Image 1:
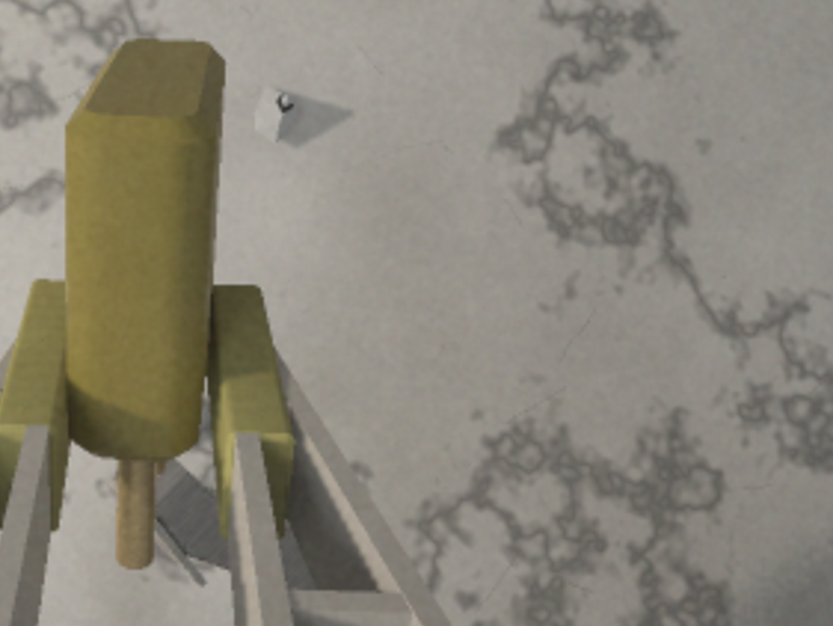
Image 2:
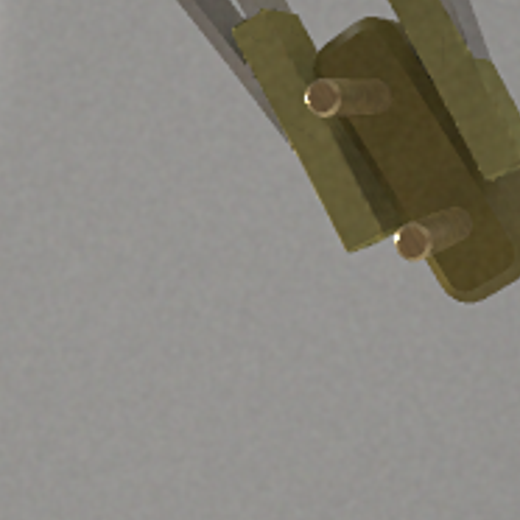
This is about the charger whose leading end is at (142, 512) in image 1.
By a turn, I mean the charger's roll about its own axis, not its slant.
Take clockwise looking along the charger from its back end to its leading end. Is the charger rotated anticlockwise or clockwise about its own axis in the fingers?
Clockwise
